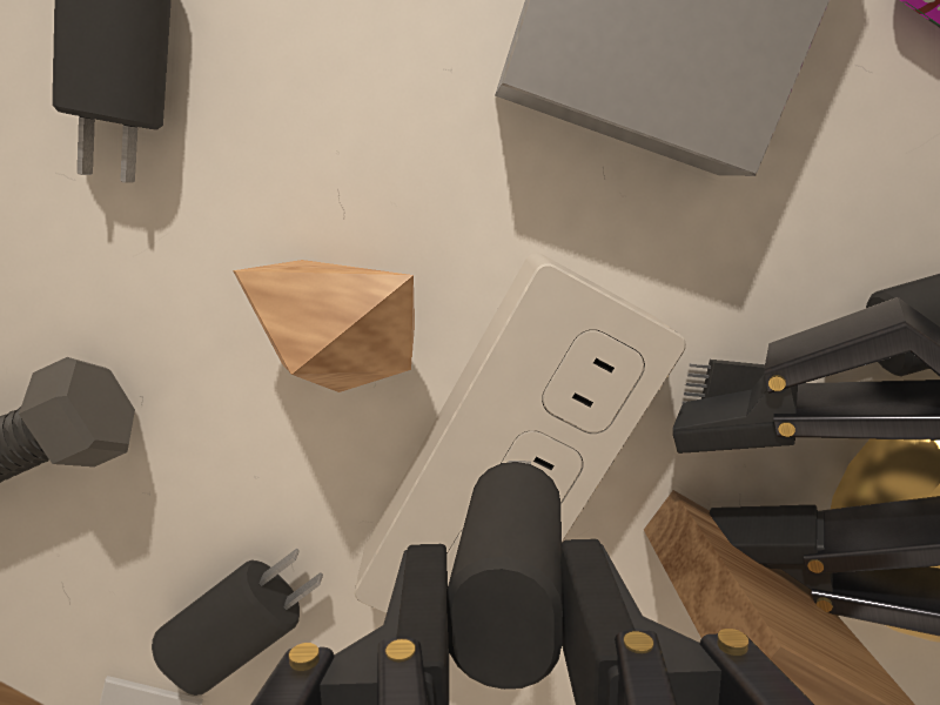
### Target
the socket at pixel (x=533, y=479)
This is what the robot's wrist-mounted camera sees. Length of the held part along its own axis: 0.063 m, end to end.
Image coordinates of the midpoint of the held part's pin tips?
x=519, y=483

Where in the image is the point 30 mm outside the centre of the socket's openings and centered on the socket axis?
x=546, y=527

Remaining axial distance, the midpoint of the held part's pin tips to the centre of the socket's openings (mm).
25 mm

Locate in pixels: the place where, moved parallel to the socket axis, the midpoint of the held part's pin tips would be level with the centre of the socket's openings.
x=511, y=447

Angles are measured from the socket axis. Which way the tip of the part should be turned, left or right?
It should be turned to the left.

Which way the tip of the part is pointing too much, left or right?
It points too much to the right.

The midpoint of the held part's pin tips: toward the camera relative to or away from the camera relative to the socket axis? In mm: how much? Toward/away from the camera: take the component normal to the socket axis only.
toward, 13 mm

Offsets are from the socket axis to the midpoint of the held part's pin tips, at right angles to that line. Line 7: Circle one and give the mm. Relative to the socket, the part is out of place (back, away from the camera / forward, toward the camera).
Forward, toward the camera, 13 mm

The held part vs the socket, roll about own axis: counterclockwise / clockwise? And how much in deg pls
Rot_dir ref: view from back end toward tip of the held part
counterclockwise, 29.6°

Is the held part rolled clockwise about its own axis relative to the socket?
no

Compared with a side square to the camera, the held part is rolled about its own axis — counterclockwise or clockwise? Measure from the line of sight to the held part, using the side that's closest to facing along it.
counterclockwise

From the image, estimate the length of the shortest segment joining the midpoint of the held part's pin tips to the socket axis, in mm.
13 mm
